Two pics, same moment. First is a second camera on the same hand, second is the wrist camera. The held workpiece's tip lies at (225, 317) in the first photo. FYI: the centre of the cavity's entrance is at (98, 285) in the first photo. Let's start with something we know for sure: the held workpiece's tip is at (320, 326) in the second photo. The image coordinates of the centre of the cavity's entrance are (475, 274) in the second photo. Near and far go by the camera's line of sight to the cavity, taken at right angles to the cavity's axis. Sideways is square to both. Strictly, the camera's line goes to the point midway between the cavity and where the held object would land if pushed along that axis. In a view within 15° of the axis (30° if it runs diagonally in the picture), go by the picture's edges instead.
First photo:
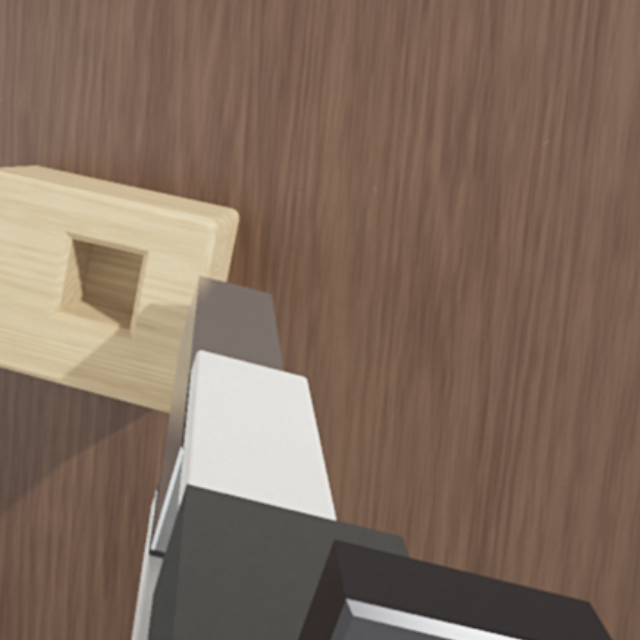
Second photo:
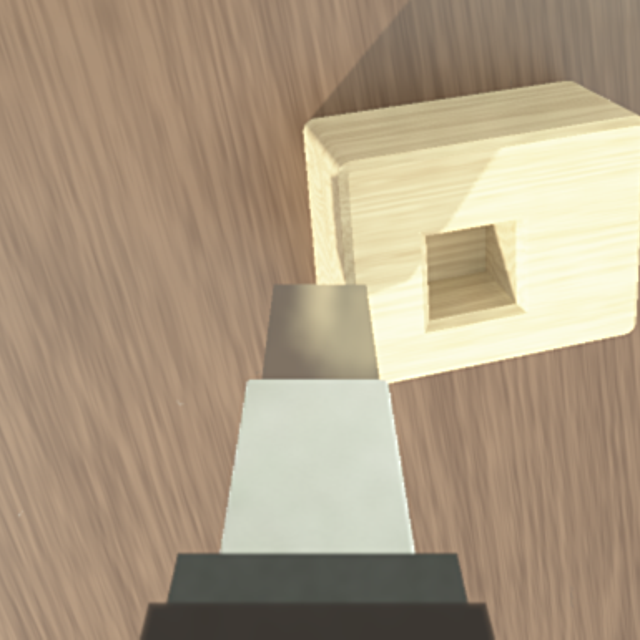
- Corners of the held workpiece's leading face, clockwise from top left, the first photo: (200, 276), (269, 294), (249, 357), (182, 340)
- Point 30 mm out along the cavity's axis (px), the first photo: (57, 304)
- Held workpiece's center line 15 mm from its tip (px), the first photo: (225, 339)
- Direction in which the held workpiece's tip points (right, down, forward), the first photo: [0.00, -0.24, 0.97]
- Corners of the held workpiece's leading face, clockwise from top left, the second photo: (276, 285), (364, 285), (363, 366), (277, 366)
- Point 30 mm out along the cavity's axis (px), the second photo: (529, 333)
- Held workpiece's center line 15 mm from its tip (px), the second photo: (320, 354)
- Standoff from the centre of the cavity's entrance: 8 mm
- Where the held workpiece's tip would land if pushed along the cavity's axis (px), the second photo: (311, 310)
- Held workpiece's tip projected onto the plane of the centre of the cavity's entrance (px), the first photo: (230, 312)
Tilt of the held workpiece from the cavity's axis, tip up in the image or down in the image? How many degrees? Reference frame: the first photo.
10.0° up
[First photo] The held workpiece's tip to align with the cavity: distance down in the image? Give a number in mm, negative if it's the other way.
-6
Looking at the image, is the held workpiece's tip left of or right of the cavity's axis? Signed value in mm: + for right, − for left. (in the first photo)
40
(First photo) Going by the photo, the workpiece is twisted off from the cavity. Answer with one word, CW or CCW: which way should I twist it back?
CCW
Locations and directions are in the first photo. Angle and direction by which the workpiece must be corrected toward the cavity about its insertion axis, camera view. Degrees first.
5.4° counterclockwise
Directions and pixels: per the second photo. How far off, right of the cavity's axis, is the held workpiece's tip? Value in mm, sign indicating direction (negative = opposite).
-37
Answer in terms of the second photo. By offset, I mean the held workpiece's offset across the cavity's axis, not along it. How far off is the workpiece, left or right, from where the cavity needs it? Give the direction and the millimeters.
37 mm left
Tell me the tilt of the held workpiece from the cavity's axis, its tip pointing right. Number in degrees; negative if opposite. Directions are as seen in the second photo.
8.0
